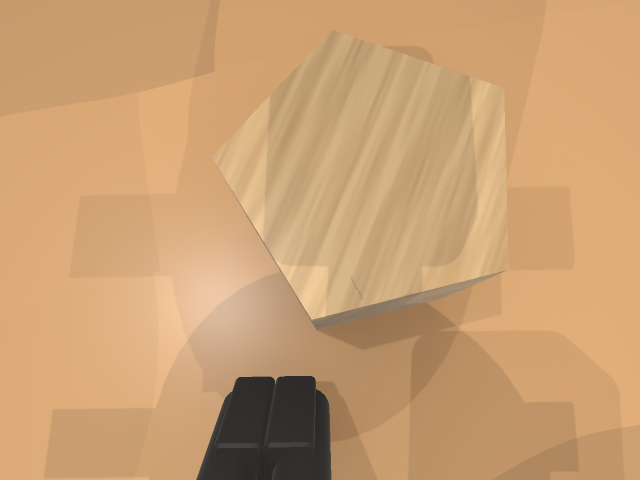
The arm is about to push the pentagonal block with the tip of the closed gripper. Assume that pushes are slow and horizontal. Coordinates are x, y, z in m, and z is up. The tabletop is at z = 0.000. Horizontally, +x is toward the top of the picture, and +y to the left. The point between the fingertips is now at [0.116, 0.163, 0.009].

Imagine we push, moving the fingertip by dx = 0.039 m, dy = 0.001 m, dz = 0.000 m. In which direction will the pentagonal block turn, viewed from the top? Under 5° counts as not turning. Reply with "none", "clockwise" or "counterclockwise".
clockwise

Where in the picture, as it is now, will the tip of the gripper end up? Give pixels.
[278, 242]

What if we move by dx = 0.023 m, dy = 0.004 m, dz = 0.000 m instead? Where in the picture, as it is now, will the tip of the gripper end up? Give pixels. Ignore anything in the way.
[263, 316]
